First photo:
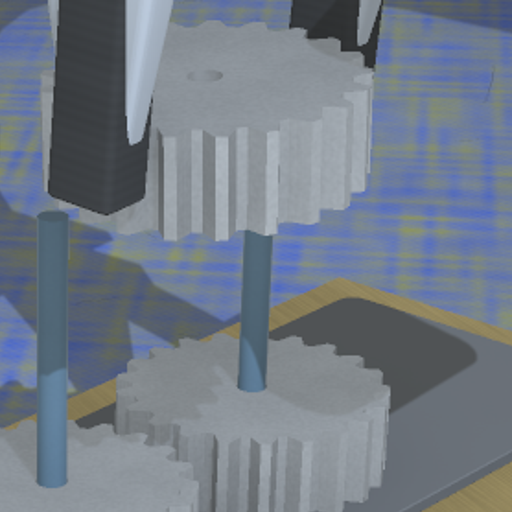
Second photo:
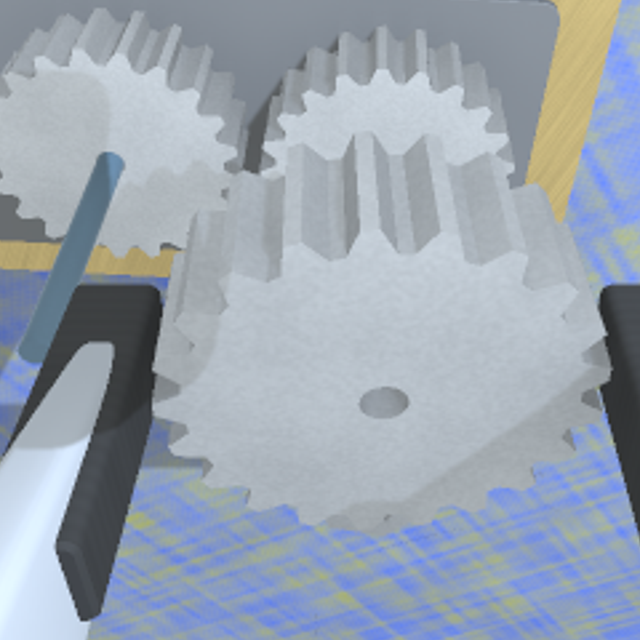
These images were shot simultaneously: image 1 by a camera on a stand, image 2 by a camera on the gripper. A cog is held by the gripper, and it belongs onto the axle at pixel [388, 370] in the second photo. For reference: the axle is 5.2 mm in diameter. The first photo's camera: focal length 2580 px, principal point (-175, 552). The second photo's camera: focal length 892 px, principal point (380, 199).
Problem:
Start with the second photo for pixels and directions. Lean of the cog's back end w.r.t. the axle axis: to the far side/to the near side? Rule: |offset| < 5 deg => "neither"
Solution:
neither
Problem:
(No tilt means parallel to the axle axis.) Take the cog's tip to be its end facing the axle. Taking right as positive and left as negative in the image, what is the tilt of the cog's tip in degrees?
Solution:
-3°
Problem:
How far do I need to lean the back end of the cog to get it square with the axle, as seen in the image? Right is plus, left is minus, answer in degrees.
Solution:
-3°
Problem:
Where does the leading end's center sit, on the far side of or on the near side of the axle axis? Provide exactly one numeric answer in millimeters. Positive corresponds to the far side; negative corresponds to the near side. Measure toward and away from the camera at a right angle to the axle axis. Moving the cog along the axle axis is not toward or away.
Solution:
-28.5
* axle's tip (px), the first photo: (52, 216)
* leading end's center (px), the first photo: (204, 175)
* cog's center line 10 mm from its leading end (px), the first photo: (204, 113)
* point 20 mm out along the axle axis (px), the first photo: (53, 97)
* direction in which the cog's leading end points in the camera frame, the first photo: [0.07, 0.86, 0.51]
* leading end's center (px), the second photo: (376, 298)
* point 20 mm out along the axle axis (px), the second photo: (389, 483)
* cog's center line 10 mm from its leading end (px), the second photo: (381, 360)
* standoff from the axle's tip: 12.8 mm
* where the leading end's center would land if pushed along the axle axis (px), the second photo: (376, 230)
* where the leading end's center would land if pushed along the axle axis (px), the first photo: (202, 252)
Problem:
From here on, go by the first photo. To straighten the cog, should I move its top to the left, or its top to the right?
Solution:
Top to the right
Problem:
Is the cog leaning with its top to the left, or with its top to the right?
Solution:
Top to the left
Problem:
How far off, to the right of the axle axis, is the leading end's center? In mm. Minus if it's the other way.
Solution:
23.8
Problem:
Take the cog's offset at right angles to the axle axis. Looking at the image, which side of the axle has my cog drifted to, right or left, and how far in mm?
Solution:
Right, 23.8 mm
